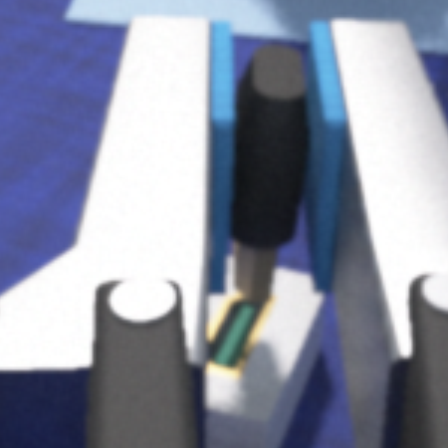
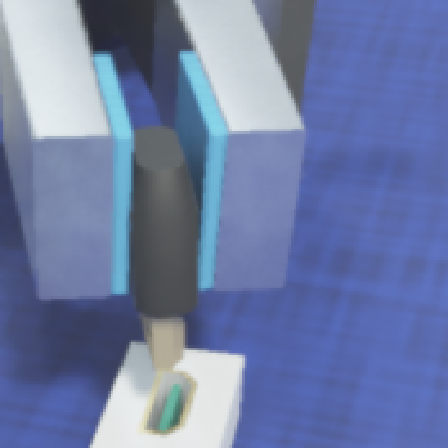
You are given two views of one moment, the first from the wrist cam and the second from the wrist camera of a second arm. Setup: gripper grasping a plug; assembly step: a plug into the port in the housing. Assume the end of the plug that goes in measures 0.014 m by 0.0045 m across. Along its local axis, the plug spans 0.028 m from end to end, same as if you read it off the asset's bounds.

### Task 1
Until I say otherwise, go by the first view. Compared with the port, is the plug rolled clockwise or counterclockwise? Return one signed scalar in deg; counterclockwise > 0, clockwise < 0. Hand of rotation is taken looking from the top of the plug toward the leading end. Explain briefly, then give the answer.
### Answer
Across its leading end, its midline runs from (233, 263) to (268, 265)
Matched to the port, that would run from (234, 259) to (268, 269)
So it's rolled about 20° counterclockwise
Answer: 20
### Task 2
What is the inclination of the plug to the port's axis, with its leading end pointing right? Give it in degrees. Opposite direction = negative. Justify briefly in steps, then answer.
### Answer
Leading end at (251, 264)
20 mm back along its center line: (270, 130)
If it were straight, that would be at (263, 129)
The difference has a component of 6.4 px right
At about 8.41 px/mm, that's 6.4 / 8.41 = 0.8 mm
Its top leans asin(0.8 / 20) = 2° that way, so its leading end points left
Answer: -2
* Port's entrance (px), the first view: (235, 329)
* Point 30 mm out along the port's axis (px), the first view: (253, 131)
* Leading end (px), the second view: (162, 341)
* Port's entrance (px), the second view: (170, 402)
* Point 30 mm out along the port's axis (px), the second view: (174, 215)
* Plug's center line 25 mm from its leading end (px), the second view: (157, 173)
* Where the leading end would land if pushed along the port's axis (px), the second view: (161, 401)
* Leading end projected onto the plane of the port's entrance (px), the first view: (244, 330)
